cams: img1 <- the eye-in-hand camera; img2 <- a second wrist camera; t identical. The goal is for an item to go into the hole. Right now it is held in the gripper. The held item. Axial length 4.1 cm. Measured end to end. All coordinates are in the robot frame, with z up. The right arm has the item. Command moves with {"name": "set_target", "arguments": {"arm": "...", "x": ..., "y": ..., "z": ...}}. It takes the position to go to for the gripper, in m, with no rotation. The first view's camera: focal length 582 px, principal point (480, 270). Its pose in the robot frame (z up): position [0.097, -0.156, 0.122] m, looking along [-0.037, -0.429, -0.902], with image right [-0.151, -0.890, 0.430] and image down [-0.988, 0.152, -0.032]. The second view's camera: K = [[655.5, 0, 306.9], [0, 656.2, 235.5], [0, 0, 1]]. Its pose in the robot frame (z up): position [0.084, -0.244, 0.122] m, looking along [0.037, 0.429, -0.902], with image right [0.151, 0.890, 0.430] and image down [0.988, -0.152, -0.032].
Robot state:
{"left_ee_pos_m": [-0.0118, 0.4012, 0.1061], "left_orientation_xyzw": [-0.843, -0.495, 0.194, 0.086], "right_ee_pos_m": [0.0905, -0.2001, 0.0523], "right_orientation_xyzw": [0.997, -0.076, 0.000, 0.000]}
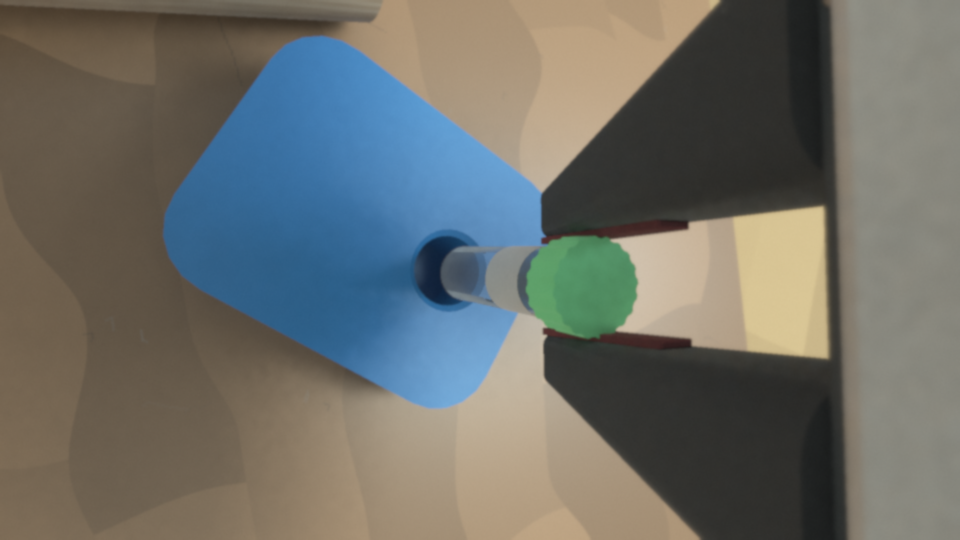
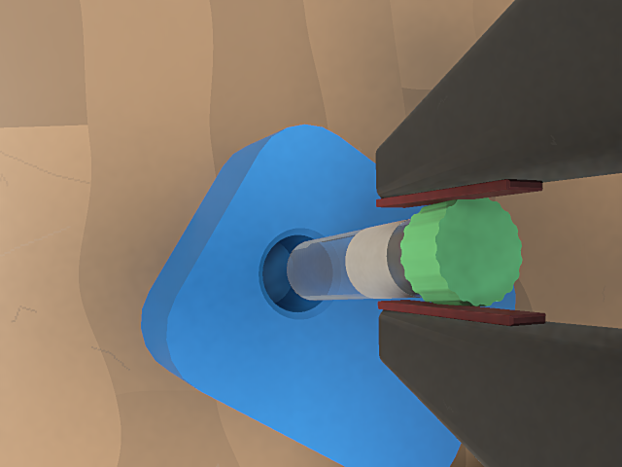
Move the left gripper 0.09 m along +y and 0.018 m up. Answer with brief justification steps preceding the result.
Now at [-0.0118, 0.4012, 0.1061]
Move by [0.0000, 0.0900, 0.0180]
x: -0.0118 + 0.0000 = -0.0118
y: 0.4012 + 0.0900 = 0.4912
z: 0.1061 + 0.0180 = 0.1241
Final answer: {"name": "set_target", "arguments": {"arm": "left", "x": -0.0118, "y": 0.4912, "z": 0.1241}}
